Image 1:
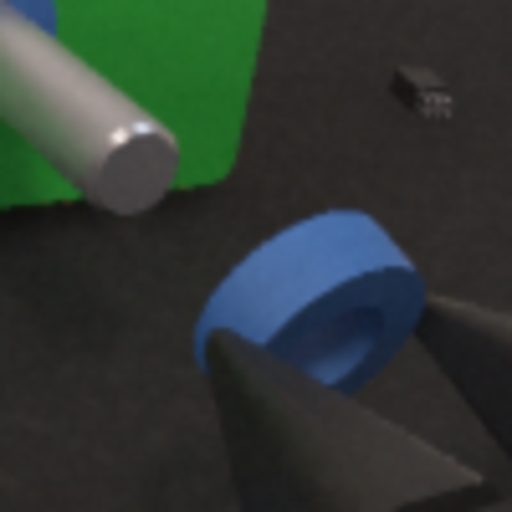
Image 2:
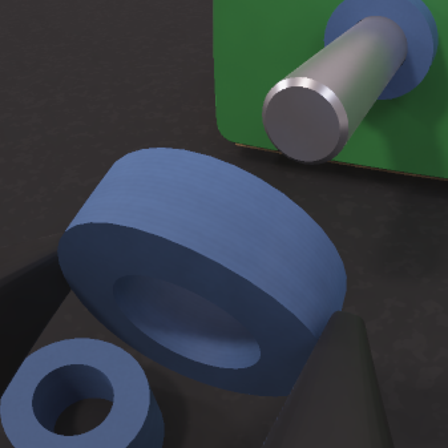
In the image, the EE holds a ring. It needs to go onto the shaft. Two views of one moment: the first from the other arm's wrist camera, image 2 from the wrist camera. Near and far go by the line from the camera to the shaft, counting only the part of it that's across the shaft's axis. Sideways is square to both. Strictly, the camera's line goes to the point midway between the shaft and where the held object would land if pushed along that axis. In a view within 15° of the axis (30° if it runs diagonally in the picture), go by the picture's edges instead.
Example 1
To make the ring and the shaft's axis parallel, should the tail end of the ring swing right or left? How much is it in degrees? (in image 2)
Left, 11 deg

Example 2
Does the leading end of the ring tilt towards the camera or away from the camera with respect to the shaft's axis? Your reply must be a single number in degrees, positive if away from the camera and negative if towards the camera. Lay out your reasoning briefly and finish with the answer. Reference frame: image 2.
If it were straight, the ring would be seen about 48° from end-on
It's seen about 58° from end-on
Its tail end leans 58 - 48 = 10° away from the camera, so its leading end points towards the camera
=> -10
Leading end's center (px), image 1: (289, 295)
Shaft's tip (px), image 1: (137, 174)
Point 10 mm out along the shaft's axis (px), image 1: (172, 205)
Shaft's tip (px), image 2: (301, 124)
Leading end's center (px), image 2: (218, 251)
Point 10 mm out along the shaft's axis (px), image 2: (278, 149)
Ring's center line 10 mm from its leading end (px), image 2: (184, 325)
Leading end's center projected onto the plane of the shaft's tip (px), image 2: (317, 129)
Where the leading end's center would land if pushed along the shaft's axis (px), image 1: (153, 174)
